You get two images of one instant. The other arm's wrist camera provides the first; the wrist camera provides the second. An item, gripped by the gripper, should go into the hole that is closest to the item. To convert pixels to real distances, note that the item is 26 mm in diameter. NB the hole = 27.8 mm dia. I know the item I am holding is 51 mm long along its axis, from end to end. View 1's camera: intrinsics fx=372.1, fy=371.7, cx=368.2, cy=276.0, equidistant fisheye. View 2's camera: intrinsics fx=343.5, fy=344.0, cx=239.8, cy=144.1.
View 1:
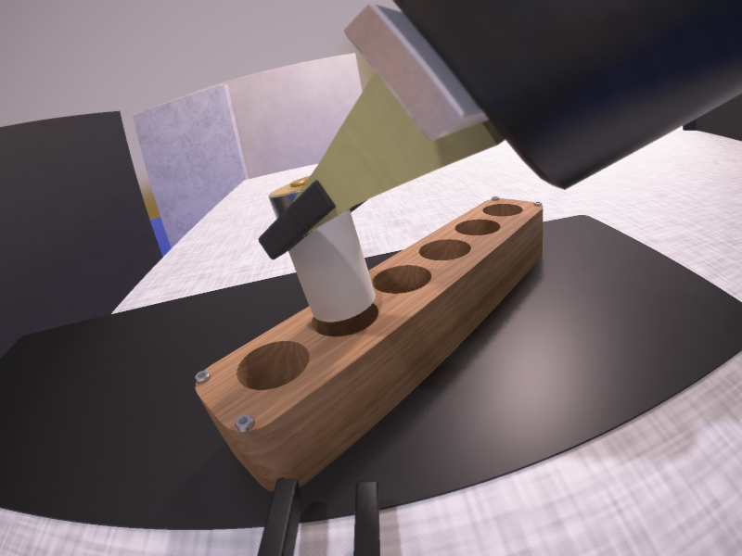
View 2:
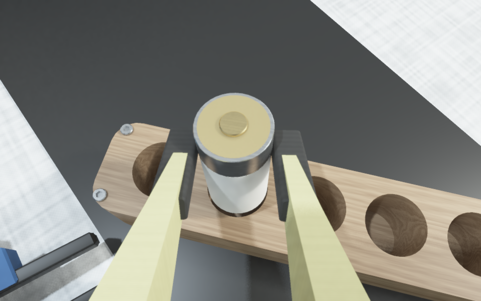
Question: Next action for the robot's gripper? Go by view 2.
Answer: Swing the item's upper end 3 degrees to the right and 5 degrees nearer to the camera, pivoting on its tip. Move the item 1.0 mm further from the camera. Then push it straight in.
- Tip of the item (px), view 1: [343, 303]
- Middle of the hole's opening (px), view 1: [344, 316]
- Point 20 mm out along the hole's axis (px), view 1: [334, 272]
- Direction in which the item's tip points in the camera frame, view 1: [0.26, 0.87, 0.42]
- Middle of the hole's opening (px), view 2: [237, 187]
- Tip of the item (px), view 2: [237, 185]
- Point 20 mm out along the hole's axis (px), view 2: [238, 172]
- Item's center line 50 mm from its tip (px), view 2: [233, 125]
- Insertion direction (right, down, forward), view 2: [-0.02, 0.40, 0.92]
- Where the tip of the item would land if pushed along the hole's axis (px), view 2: [237, 189]
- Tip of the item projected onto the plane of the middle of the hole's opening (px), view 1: [346, 316]
